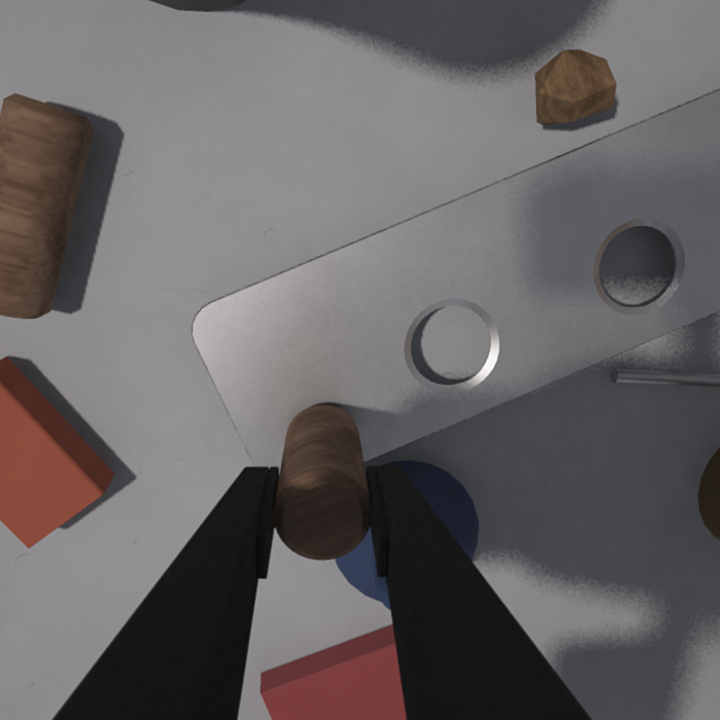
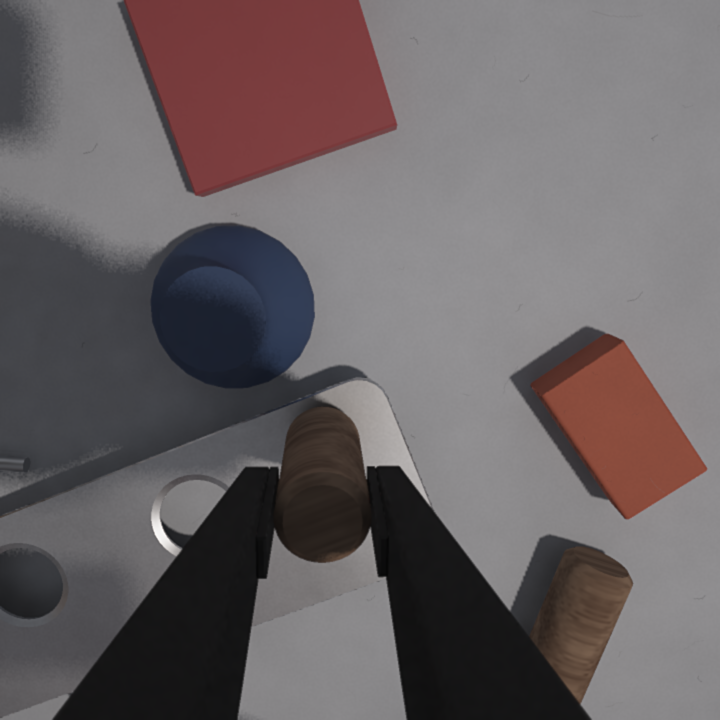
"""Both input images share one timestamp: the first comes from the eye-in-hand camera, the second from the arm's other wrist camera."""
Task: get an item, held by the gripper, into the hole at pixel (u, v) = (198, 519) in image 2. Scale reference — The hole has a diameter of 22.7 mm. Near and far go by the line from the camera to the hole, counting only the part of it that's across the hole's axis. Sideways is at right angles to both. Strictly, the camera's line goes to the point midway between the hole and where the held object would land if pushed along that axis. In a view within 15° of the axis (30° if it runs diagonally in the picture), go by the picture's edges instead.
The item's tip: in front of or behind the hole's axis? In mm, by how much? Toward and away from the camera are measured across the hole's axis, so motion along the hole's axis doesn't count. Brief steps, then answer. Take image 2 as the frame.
Image 2: leading end at (322, 439), hole at (198, 519)
Image 1: leading end at (322, 438), hole at (452, 347)
Let g be the gap along the axis, d the offset away from image 2's camera, and s the offset to the right in image 2
s ≈ 22.3 mm
In image 2 it looks -34.0 mm out along the axis: 0.46 g + 0.88 d - 0.1 s = -34.0
In image 1 it looks 41.6 mm across the axis (down is positive): -0.96 d + 0.27 s = 41.6
Solving: g = 1.8 mm, d = -37.1 mm
Final answer: 37.1 mm in front
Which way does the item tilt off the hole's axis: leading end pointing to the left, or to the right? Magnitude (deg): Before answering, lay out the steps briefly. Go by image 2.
Leading end at (322, 439)
50 mm back along its center line: (322, 520)
If it were straight, that would be at (304, 514)
The difference has a component of 19.2 px to the right
At about 4.93 px/mm, that's 19.2 / 4.93 = 3.9 mm
Its back end leans asin(3.9 / 50) = 4° that way, so its leading end points to the left
Final answer: 4° left
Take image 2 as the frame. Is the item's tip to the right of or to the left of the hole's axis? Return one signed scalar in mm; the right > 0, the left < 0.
22.3
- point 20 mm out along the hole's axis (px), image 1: (472, 365)
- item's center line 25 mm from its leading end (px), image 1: (322, 472)
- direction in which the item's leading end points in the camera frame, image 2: [-0.05, -0.21, 0.98]
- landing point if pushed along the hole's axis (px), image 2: (323, 438)
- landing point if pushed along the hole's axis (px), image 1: (322, 435)
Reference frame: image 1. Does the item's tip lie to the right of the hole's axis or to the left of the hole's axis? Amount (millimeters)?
43.0 mm left
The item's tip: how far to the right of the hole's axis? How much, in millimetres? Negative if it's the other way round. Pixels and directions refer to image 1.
-43.0
